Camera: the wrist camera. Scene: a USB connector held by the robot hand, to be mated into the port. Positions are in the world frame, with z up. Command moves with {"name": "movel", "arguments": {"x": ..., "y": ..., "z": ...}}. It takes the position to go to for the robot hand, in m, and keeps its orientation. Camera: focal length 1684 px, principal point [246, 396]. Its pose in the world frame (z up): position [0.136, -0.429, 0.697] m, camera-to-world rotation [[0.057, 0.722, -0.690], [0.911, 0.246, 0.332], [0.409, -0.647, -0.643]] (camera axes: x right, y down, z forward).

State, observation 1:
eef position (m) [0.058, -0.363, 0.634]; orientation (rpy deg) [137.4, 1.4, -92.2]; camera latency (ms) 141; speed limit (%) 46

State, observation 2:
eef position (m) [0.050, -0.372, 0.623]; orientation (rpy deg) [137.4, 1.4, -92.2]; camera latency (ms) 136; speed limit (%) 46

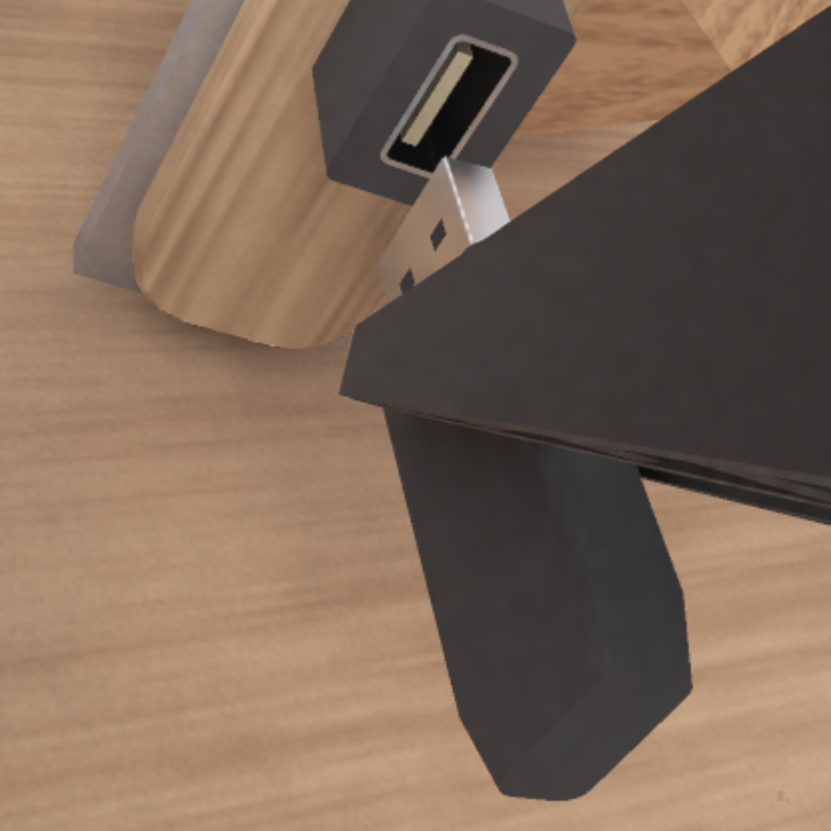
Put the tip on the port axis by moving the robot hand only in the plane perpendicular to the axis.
{"name": "movel", "arguments": {"x": 0.050, "y": -0.372, "z": 0.628}}
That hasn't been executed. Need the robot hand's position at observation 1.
[0.058, -0.363, 0.634]
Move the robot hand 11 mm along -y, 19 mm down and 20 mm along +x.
{"name": "movel", "arguments": {"x": 0.070, "y": -0.383, "z": 0.604}}
